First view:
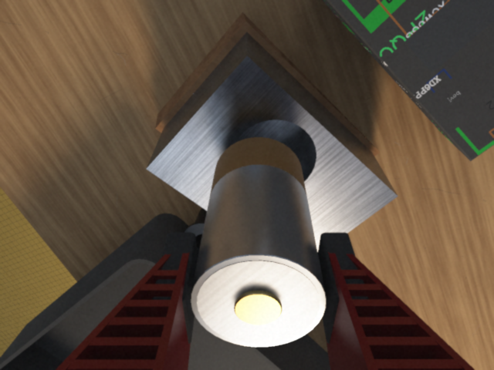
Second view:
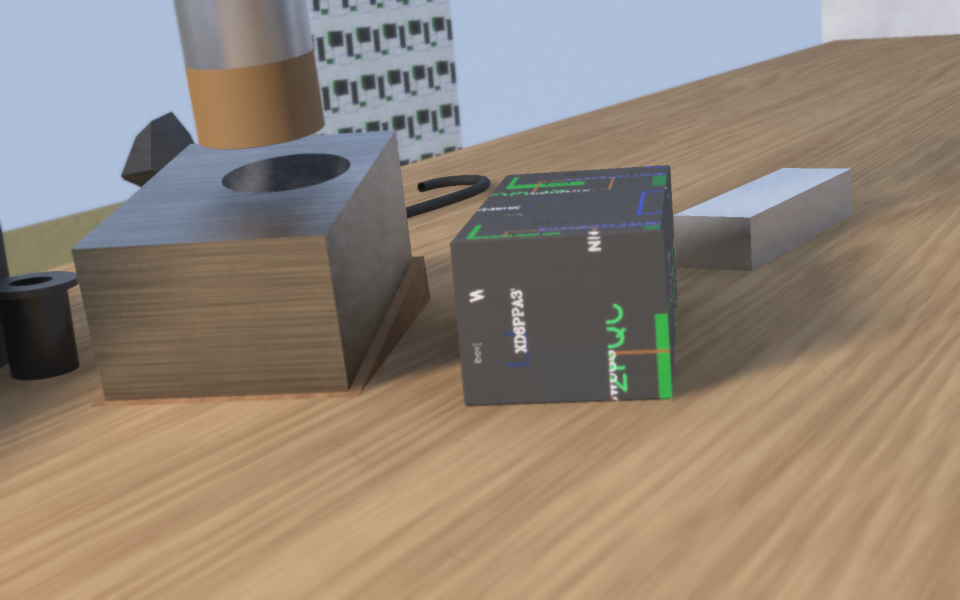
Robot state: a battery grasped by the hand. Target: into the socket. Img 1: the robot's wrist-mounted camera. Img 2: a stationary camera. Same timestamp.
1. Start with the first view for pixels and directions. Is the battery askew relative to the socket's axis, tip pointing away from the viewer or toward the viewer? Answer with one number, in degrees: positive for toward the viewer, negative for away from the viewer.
-1

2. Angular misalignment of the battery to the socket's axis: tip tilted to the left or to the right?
right
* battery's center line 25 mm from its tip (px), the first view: (258, 216)
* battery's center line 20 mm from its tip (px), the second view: (249, 57)
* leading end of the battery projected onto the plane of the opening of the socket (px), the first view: (257, 163)
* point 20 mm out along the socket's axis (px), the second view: (274, 97)
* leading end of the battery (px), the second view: (262, 133)
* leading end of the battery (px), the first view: (258, 176)
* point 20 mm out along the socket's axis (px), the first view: (277, 186)

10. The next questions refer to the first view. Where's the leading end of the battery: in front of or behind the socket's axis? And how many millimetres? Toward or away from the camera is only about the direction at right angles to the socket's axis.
1.3 mm behind

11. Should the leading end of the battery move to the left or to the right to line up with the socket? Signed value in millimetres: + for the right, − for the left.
6.6

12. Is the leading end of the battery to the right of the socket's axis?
no
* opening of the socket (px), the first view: (274, 159)
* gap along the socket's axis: 9.8 mm
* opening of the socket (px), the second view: (286, 172)
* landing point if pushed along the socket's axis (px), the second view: (268, 169)
